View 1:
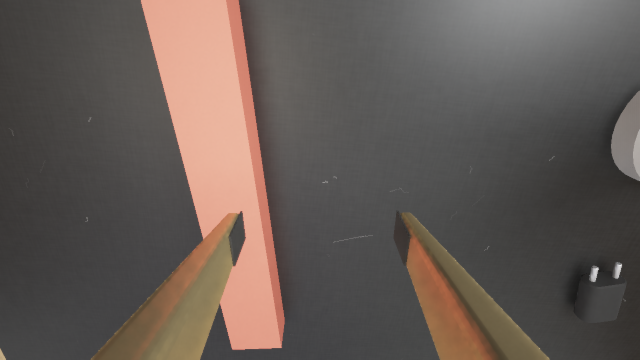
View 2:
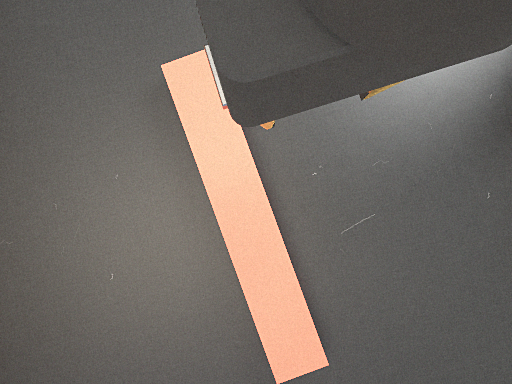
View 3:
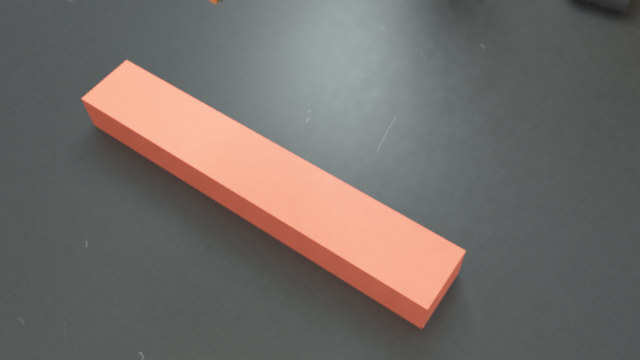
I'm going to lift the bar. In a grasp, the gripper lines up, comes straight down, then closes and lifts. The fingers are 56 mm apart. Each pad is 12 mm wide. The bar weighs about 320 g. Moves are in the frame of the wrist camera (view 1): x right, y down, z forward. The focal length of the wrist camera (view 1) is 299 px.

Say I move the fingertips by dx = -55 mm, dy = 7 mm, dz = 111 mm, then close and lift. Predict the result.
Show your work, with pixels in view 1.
Open fingertips: (208, 212) and (283, 212)
Their height above the table: 18 mm
Way in: a finger hits the bar at (203, 226).
Answer: A finger hits the bar on the way in.
